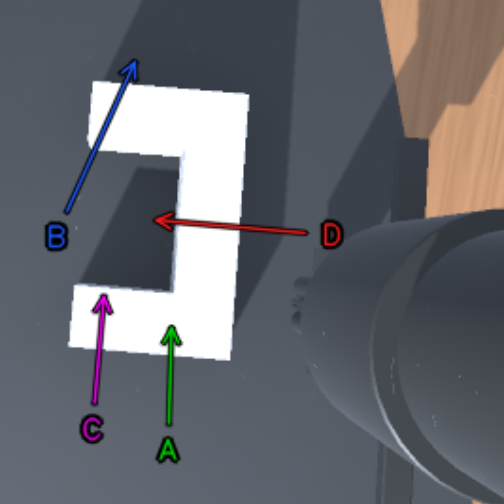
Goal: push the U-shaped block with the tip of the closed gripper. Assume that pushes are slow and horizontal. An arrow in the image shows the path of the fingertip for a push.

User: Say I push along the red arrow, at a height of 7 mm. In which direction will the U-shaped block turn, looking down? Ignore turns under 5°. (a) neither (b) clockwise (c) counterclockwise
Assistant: a
